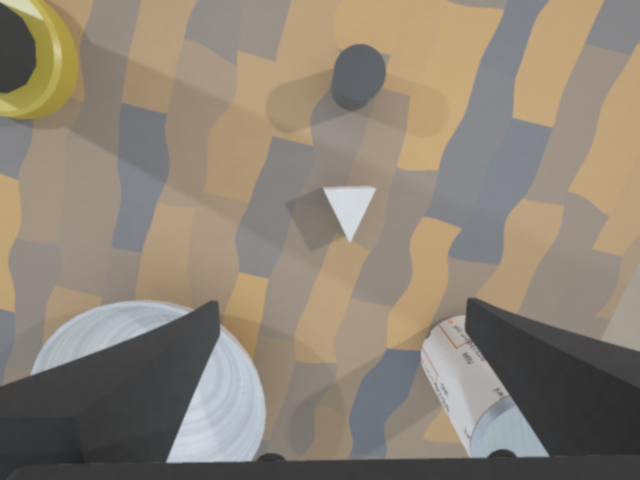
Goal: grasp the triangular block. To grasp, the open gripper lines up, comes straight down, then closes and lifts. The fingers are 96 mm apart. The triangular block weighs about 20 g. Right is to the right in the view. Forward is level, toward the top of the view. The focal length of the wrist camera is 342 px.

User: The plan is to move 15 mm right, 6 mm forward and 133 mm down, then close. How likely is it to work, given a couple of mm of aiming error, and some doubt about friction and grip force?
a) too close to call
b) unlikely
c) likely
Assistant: a

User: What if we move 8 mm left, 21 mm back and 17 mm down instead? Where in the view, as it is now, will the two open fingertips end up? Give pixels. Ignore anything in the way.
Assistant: (215, 344) and (428, 341)

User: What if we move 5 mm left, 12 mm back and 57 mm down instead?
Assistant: (239, 292) and (411, 290)

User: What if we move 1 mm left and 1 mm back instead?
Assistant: (218, 319) and (464, 316)

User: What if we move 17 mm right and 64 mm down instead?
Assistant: (281, 267) and (448, 266)
